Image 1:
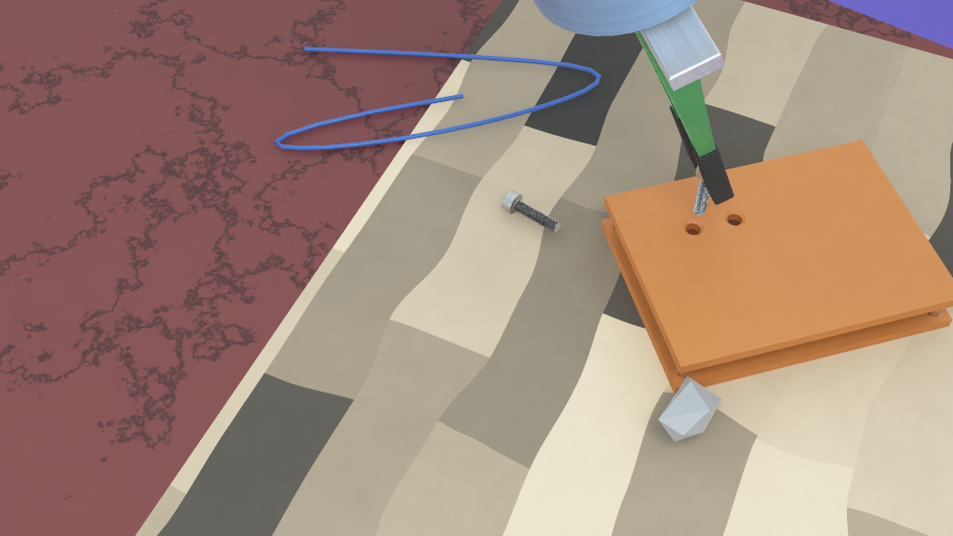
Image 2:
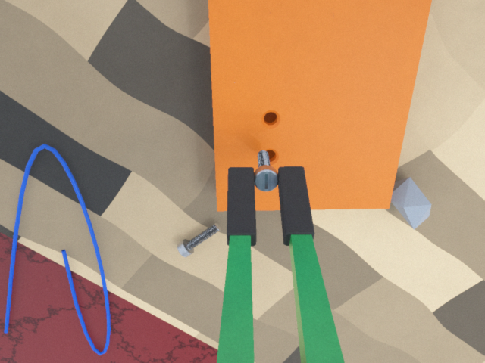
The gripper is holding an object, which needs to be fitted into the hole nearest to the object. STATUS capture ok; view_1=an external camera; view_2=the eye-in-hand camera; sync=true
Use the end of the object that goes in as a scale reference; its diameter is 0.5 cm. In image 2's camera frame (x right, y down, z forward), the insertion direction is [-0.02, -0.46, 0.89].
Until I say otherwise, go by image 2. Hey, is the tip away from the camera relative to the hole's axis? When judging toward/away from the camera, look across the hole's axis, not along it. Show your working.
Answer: Image 2: tip at (262, 155), hole at (269, 157)
Image 1: tip at (699, 211), hole at (693, 227)
Let g be the gap along the axis, d the offset away from image 2's camera, and s the offset to the right in image 2
s ≈ -3.0 mm
In image 2 it looks -1.5 mm out along the axis: 0.41 g + 0.91 d + 0.02 s = -1.5
In image 1 it looks 6.9 mm out along the axis: 0.64 g - 0.52 d - 0.56 s = 6.9
Solving: g = 5.0 mm, d = -3.8 mm
So: No
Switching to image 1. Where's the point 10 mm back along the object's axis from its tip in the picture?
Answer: (703, 194)
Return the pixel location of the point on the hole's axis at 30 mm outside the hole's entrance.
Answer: (704, 178)
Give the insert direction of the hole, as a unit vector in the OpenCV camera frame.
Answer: [0.01, 0.60, 0.80]
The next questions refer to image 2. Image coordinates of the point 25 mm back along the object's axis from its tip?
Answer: (266, 179)
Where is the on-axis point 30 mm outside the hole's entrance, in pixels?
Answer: (276, 187)
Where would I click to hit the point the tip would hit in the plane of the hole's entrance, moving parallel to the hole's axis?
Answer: (262, 150)
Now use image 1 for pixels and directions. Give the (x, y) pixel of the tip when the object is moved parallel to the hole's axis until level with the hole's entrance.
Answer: (697, 219)
